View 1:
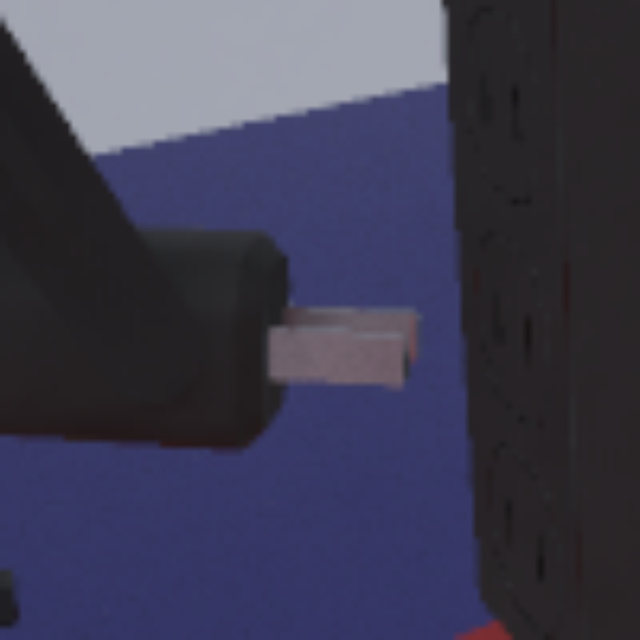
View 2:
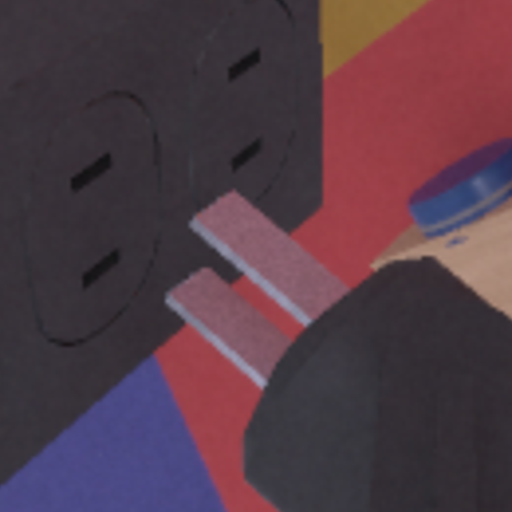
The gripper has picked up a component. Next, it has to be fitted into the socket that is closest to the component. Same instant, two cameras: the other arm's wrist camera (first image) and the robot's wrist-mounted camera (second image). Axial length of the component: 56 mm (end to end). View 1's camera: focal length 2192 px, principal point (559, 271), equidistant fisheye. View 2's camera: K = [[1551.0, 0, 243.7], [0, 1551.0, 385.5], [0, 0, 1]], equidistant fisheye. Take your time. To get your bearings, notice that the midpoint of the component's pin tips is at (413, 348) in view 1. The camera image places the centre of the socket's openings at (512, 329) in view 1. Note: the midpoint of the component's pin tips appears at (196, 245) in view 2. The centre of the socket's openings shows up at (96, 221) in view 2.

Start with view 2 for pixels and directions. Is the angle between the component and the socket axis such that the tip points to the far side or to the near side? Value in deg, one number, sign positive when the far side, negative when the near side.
-11

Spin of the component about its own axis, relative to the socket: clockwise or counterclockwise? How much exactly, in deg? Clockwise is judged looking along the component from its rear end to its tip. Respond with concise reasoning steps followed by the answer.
Across its tip, its midline runs from (176, 259) to (216, 231)
Matched to the socket, that would run from (177, 258) to (215, 232)
So it's rolled about 2° counterclockwise
Final answer: counterclockwise, 2°

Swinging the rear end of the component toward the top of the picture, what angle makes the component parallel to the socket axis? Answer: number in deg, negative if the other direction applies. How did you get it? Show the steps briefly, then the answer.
Tip at (196, 245)
20 mm back along its center line: (336, 366)
If it were straight, that would be at (358, 304)
The difference has a component of 66.7 px toward the bottom of the picture
At about 9.84 px/mm, that's 66.7 / 9.84 = 6.8 mm
Its rear end leans asin(6.8 / 20) = 20° that way, so its tip points toward the top of the picture
Final answer: 20
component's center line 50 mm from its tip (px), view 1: (32, 327)
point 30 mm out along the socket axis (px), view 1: (286, 361)
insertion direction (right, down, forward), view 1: [0.94, -0.13, 0.31]
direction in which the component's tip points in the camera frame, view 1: [1.00, 0.05, -0.03]
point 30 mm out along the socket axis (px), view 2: (325, 306)
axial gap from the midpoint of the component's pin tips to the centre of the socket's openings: 13.8 mm
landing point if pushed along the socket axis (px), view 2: (96, 208)
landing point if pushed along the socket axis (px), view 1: (516, 333)

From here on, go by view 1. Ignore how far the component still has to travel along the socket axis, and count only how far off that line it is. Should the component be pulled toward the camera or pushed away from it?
pushed
